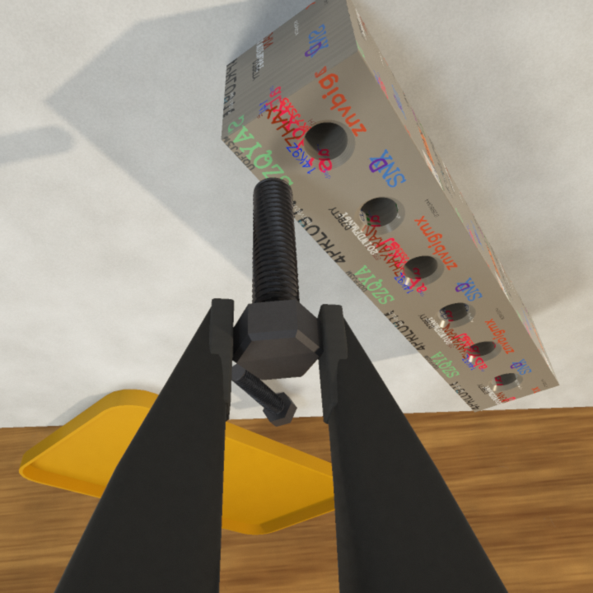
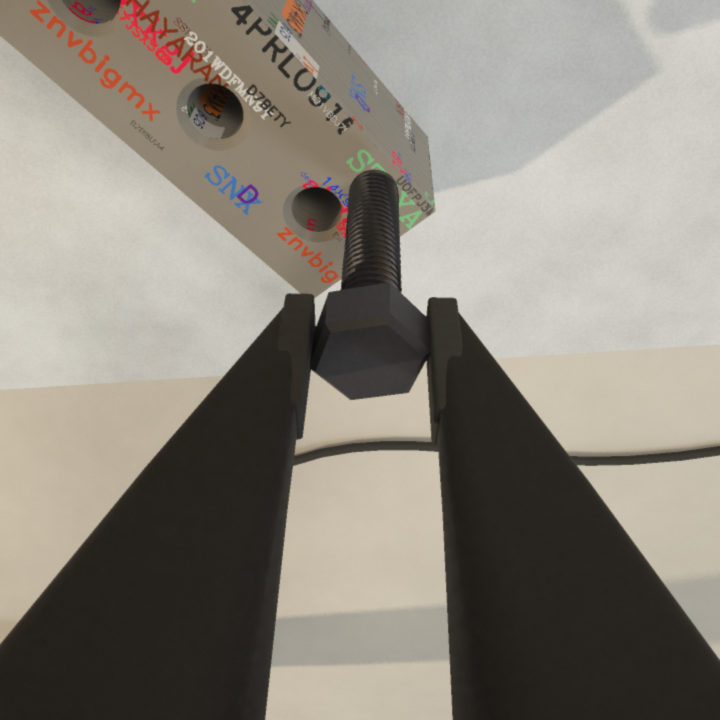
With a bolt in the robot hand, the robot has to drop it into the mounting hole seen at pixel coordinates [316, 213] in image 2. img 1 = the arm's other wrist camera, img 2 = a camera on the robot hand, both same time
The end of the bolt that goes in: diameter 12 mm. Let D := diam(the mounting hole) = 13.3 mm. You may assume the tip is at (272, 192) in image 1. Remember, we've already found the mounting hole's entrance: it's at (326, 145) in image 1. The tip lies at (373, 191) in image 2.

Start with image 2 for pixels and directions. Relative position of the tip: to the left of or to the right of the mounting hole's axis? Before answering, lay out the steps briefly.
Tip at (373, 191), mounting hole at (316, 213)
Gap along the axis ≈ 8.9 mm
Pushed straight in, it lands at (374, 173)
Its miss has a component of 54.1 px to the right
Scale that way ≈ 3.96 px/mm
Offset = 54.1 / 3.96 = 13.7 mm
Final answer: right
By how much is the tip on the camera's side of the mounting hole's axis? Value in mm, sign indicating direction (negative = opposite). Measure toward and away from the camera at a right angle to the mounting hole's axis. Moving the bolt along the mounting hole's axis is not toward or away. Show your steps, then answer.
Image 2: tip at (373, 191), mounting hole at (316, 213)
Image 1: tip at (272, 192), mounting hole at (326, 145)
Let g be the gap along the axis, d the offset away from image 2's camera, and s the offset to the right in image 2
s ≈ 13.7 mm
In image 2 it looks -7.4 mm out along the axis: 0.52 g + 0.85 d - 0.07 s = -7.4
In image 1 it looks 10.7 mm out along the axis: 0.57 g - 0.76 d - 0.31 s = 10.7
Solving: g = 8.9 mm, d = -13.0 mm
Final answer: 13.0
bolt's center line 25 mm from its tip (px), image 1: (274, 252)
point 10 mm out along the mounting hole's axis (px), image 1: (329, 166)
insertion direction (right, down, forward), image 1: [-0.05, -0.76, 0.64]
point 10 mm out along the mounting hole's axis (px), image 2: (313, 234)
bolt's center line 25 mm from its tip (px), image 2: (372, 251)
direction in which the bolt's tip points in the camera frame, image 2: [0.03, -0.68, 0.73]
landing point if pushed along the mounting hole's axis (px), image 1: (272, 173)
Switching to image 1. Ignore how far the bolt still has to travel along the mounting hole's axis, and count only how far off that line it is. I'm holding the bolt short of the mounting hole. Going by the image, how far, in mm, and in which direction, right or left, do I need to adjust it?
16.9 mm, right
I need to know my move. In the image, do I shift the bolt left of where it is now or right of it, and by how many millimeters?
Right of it, 16.9 mm
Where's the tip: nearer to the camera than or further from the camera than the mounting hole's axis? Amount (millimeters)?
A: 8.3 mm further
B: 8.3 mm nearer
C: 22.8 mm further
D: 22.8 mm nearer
A
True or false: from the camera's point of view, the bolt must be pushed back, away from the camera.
False
